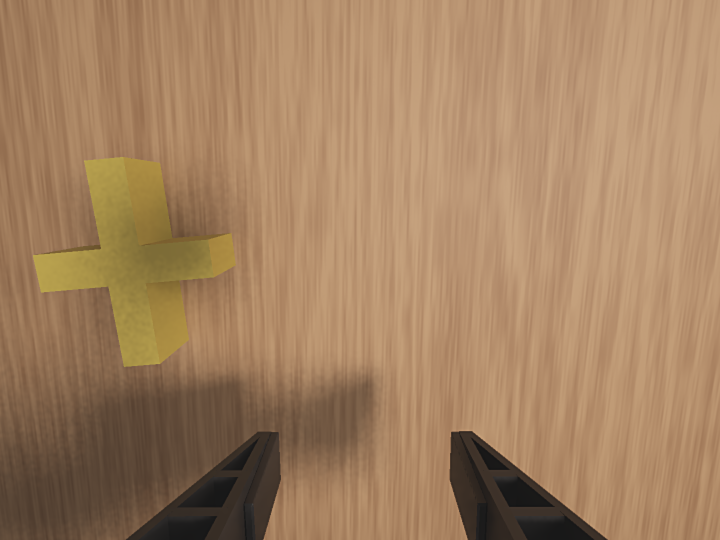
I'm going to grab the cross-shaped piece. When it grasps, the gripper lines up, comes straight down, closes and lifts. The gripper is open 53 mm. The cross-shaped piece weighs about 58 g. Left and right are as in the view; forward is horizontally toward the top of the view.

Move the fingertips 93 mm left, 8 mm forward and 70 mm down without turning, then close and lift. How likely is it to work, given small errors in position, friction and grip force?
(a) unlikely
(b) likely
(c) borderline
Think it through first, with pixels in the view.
Open fingertips: [111, 349] and [222, 349]
Their height above the table: 6 mm
Way in: clear.
The fingers overlap it by 25 mm from their tips.
Width at the pads: 15 mm
Once gripped, the pads press on it head-on.
Weight: about 58 g
Center of mass: [142, 260], 40 mm horizontally from the middle of where it's gripped
The pads can hold that.
Answer: b
